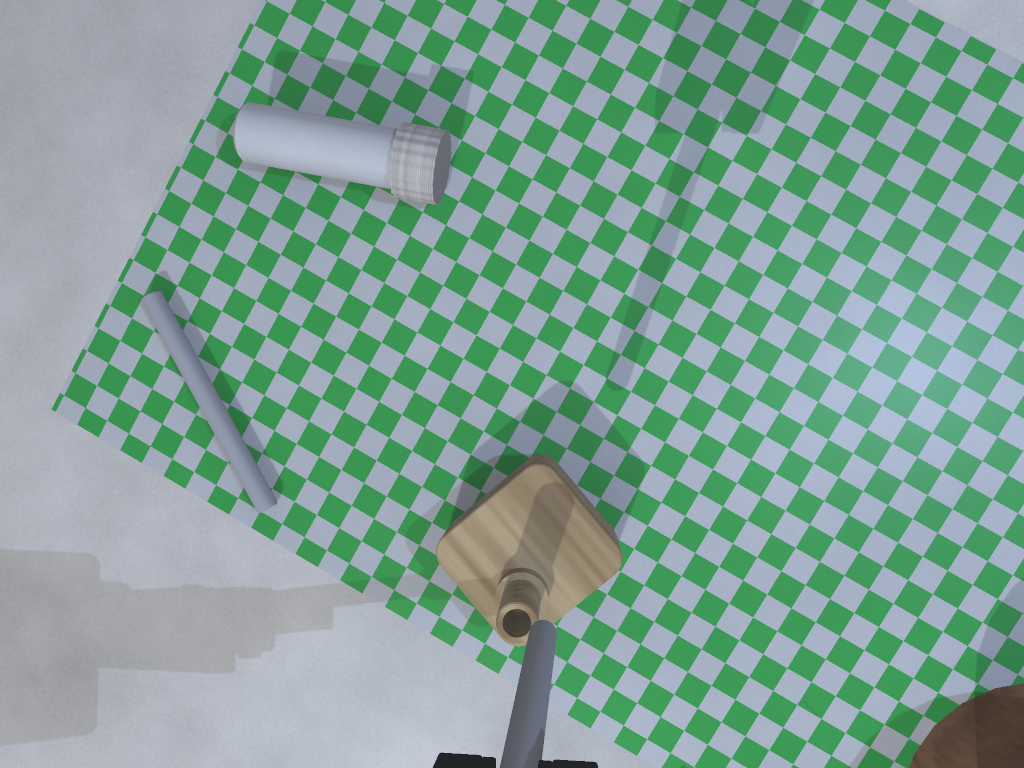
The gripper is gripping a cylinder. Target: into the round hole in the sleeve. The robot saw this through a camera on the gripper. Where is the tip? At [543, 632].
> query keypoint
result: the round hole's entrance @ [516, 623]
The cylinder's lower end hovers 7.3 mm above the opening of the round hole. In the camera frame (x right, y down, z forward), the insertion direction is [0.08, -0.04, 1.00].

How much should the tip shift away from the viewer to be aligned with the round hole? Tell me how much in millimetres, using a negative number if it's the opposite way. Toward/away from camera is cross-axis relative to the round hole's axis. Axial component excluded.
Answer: 1.6

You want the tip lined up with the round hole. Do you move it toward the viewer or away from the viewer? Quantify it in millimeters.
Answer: Away, 1.6 mm

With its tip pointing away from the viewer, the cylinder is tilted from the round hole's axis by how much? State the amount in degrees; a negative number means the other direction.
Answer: -1.2

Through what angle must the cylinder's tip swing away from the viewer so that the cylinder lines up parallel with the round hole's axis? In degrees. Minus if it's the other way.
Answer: 1.2

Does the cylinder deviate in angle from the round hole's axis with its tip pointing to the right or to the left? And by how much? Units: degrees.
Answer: Right, 1.8°
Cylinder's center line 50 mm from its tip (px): [523, 747]
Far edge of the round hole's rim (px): [514, 637]
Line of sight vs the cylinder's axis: 22.5°
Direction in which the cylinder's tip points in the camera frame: [0.11, -0.06, 0.99]
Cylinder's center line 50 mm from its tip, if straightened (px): [533, 743]
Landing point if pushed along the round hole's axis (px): [544, 621]
